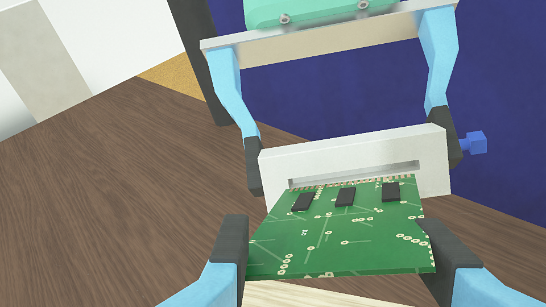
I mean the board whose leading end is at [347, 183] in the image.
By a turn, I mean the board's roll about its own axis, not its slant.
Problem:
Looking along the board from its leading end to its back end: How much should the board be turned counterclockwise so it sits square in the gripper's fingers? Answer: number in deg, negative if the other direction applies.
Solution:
14

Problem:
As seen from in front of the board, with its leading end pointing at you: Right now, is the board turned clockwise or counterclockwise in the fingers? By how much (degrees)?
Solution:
clockwise, 14 degrees

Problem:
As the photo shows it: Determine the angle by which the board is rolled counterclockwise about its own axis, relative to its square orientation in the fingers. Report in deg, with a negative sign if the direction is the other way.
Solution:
14

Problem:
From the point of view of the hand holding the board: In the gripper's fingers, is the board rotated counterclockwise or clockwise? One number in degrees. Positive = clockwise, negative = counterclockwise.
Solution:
-14
